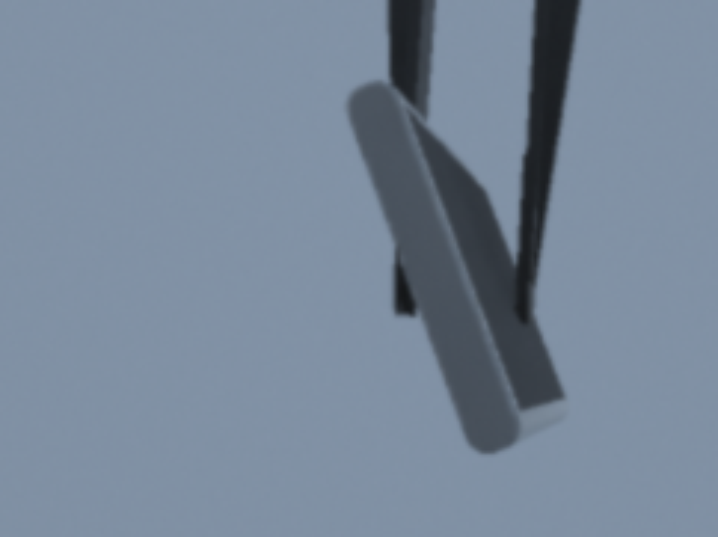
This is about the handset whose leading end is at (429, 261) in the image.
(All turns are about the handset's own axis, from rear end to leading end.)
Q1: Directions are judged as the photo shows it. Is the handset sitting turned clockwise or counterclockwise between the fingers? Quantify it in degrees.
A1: 24° counterclockwise
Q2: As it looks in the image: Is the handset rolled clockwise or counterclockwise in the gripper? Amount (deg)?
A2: 24° counterclockwise
